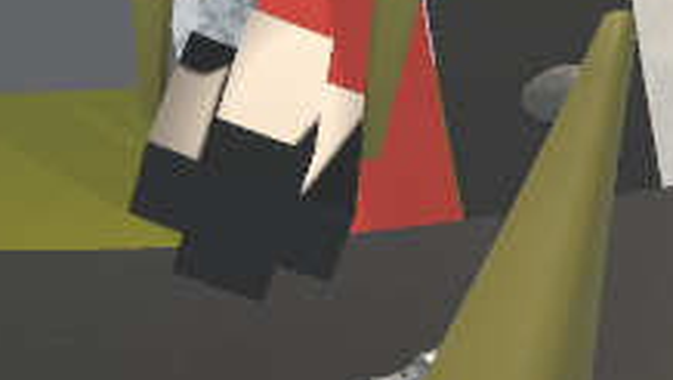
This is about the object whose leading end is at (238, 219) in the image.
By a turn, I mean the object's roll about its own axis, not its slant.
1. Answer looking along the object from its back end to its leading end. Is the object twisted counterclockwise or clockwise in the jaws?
counterclockwise
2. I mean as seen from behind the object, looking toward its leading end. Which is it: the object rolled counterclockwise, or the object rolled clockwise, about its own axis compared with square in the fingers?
counterclockwise
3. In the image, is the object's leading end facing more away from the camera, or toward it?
toward
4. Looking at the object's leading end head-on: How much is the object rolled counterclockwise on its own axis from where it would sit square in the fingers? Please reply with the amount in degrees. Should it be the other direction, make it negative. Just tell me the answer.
-13
